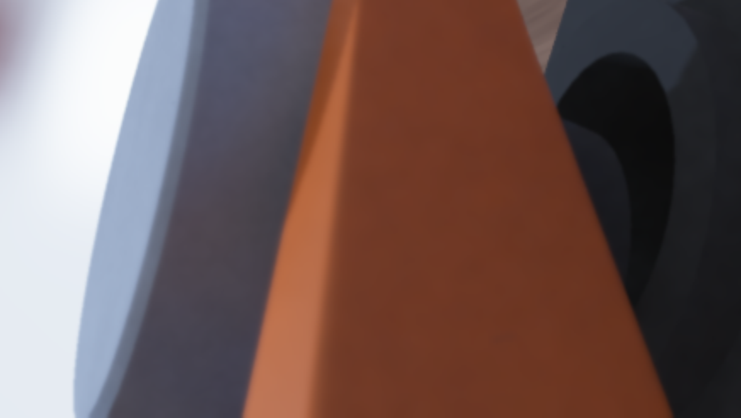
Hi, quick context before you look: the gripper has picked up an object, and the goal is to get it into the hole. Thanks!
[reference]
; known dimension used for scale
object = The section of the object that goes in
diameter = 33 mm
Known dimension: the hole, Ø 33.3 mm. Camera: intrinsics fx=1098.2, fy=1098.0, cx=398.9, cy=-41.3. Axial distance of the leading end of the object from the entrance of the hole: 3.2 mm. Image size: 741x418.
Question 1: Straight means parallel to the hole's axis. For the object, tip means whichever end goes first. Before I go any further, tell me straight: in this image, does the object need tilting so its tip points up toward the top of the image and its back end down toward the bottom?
No
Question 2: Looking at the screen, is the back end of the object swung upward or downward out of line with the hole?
downward
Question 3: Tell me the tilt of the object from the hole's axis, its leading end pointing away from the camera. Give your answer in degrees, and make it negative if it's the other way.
1
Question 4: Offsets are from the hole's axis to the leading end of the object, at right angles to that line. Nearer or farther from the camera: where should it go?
farther
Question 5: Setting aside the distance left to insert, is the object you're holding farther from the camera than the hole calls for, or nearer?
Nearer
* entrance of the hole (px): (588, 197)
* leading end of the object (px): (566, 247)
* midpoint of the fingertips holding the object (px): (320, 98)
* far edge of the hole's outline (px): (526, 185)
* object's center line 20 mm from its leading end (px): (390, 215)
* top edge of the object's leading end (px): (585, 130)
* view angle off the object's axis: 62°
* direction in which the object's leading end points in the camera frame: [0.93, 0.24, 0.29]
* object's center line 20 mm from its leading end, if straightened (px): (391, 204)
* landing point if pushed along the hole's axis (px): (593, 253)
